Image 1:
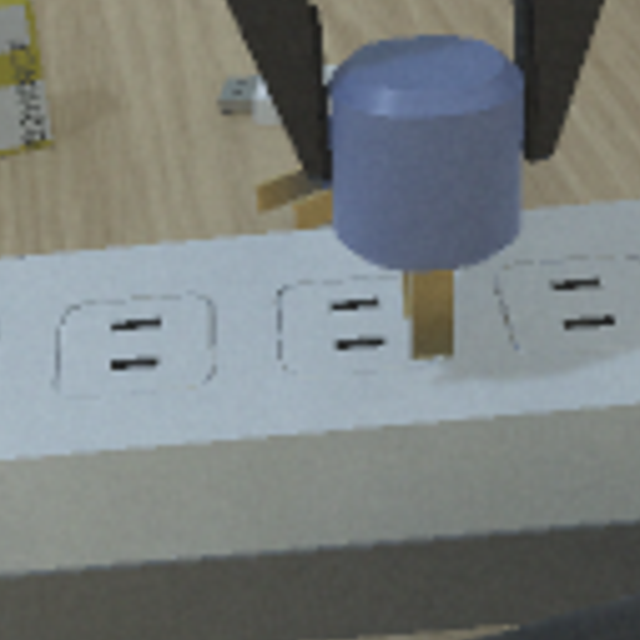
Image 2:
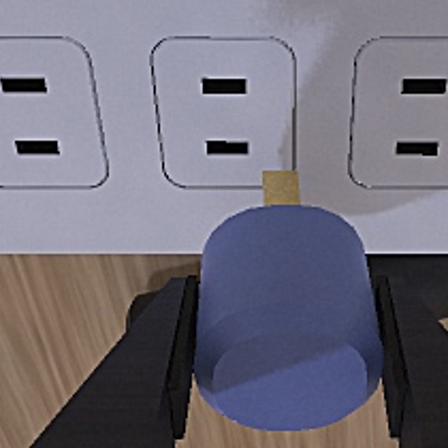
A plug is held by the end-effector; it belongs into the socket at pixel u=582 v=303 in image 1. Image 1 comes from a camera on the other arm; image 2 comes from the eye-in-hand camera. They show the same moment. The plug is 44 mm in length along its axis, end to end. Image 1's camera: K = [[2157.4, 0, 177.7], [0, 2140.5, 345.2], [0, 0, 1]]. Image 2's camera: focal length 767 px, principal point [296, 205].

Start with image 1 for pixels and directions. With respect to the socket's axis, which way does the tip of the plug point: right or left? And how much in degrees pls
Left, 2 degrees
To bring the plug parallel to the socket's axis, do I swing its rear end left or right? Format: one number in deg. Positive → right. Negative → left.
-2
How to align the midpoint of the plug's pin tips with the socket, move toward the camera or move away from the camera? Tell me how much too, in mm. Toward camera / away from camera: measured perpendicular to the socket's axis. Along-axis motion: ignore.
Away, 17.8 mm
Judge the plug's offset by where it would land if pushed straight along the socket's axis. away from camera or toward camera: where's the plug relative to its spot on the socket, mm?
toward camera, 17.8 mm
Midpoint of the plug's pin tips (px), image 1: [427, 336]
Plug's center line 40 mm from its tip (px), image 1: [425, 89]
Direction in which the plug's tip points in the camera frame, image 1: [0.06, 0.87, 0.49]
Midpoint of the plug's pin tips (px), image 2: [280, 201]
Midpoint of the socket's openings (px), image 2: [420, 118]
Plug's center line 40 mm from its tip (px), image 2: [288, 362]
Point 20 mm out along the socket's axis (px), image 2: [438, 179]
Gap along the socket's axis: 4.9 mm
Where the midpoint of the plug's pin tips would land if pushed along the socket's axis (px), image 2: [280, 186]
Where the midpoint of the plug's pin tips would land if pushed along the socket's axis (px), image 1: [429, 364]
